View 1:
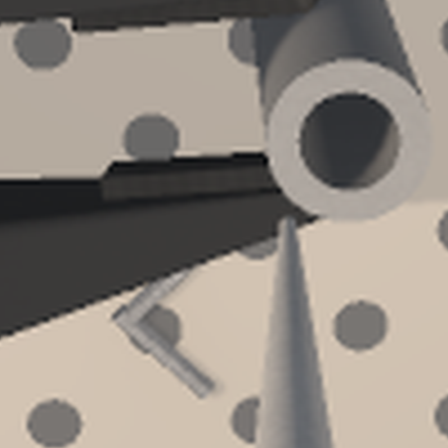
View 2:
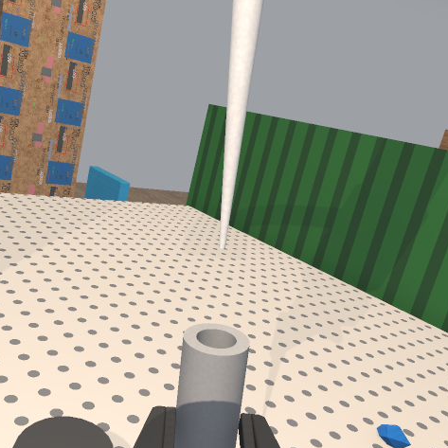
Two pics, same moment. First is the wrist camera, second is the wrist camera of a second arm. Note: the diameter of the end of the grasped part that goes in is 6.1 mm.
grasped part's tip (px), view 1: [288, 224]
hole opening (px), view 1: [349, 141]
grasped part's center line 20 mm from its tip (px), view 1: [290, 328]
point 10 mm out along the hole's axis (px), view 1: [359, 180]
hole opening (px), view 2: [216, 338]
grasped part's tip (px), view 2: [222, 247]
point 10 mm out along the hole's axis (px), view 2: [221, 295]
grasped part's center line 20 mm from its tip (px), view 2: [233, 142]
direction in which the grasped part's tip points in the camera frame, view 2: [-0.08, 0.96, 0.28]
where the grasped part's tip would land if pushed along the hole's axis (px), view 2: [210, 352]
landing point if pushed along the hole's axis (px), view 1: [276, 134]
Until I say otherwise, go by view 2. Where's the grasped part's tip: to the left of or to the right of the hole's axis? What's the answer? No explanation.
left
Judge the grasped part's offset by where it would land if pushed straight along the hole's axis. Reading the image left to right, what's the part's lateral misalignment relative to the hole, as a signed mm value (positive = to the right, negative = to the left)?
-1 mm
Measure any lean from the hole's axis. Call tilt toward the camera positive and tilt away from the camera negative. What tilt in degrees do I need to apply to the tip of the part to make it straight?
+2°
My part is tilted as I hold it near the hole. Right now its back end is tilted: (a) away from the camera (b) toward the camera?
b
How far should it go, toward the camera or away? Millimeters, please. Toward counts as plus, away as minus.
-6 mm
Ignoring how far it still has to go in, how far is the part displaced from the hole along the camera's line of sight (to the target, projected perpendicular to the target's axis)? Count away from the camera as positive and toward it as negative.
-6 mm
